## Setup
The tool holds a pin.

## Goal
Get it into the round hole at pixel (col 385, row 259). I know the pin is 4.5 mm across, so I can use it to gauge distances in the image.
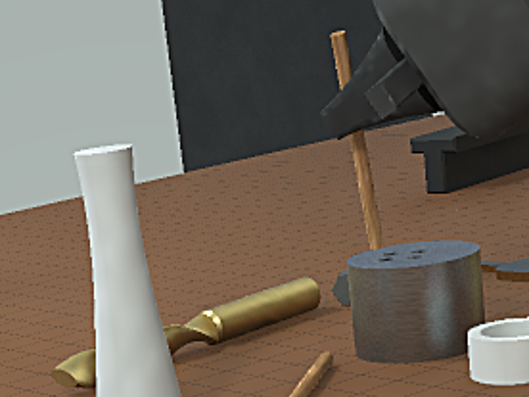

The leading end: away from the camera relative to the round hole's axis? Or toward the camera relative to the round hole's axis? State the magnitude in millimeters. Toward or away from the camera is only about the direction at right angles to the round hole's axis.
Hard to tell from this view: somewhere between 10 mm toward and 5 mm away. A closer look or another angle would help.

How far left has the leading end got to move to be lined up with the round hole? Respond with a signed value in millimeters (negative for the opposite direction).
-2

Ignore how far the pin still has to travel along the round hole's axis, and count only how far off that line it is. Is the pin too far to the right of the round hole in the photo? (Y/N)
N

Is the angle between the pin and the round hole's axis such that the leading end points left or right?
right

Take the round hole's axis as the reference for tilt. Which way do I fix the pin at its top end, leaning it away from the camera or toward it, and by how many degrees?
Away from the camera, 10°

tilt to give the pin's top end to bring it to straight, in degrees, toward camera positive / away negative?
-10°
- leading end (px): [377, 247]
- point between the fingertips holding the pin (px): [340, 116]
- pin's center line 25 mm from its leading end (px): [363, 170]
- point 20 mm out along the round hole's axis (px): [379, 196]
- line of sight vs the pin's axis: 70 deg
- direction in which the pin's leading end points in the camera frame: [0.23, 0.85, 0.47]
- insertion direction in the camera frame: [0.14, 0.93, 0.33]
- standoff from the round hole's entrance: 5 mm
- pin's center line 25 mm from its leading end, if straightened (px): [369, 166]
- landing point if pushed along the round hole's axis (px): [378, 263]
